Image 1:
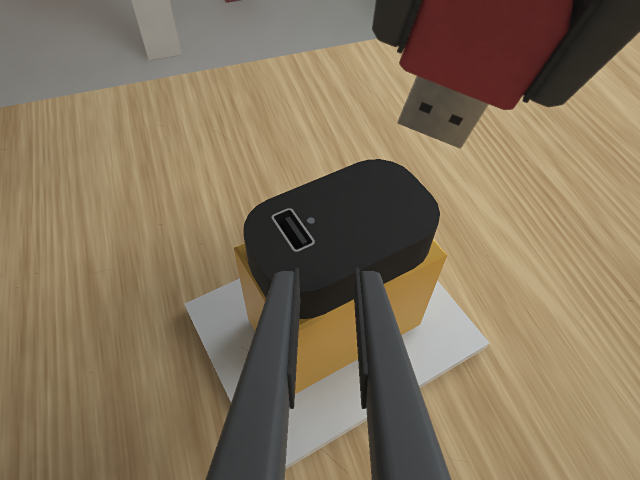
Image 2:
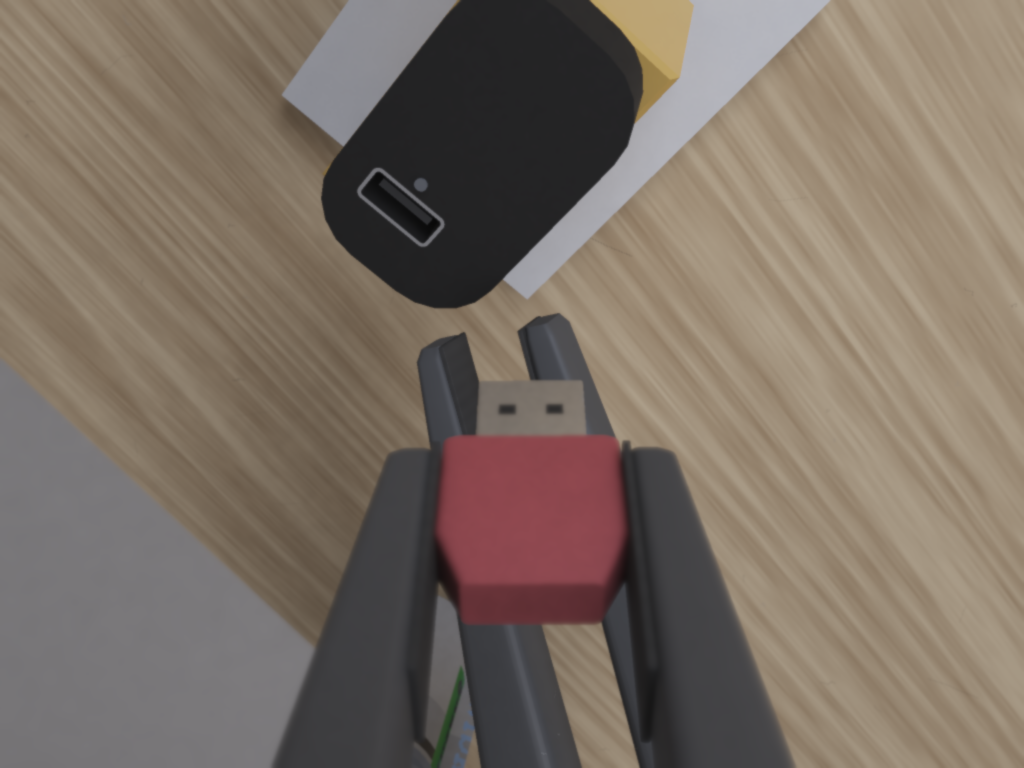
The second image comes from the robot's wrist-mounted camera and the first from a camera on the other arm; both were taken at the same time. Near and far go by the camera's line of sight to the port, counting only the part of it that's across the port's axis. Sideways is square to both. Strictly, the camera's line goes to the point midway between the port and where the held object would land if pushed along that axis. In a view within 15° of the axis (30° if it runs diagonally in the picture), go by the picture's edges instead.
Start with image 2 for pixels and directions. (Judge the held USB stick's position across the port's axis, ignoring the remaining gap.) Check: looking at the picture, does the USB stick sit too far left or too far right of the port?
Too far right

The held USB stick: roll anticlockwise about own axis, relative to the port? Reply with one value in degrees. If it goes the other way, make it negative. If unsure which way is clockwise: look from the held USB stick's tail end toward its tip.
40

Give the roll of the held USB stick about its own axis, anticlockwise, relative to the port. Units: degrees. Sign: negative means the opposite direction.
40

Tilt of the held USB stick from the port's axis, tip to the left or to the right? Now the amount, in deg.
11 degrees left
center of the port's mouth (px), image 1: (292, 229)
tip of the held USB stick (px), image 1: (431, 128)
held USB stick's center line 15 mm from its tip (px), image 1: (466, 60)
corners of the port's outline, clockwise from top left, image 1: (272, 216), (290, 209), (313, 242), (295, 250)
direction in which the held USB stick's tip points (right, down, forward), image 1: [-0.17, 0.49, 0.86]
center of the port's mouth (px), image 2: (401, 207)
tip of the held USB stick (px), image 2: (530, 394)
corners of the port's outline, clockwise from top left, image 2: (378, 169), (442, 223), (423, 244), (359, 192)
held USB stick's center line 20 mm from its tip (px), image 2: (531, 512)
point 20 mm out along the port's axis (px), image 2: (361, 265)
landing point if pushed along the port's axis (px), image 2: (582, 233)
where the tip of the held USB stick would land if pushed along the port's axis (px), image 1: (395, 267)
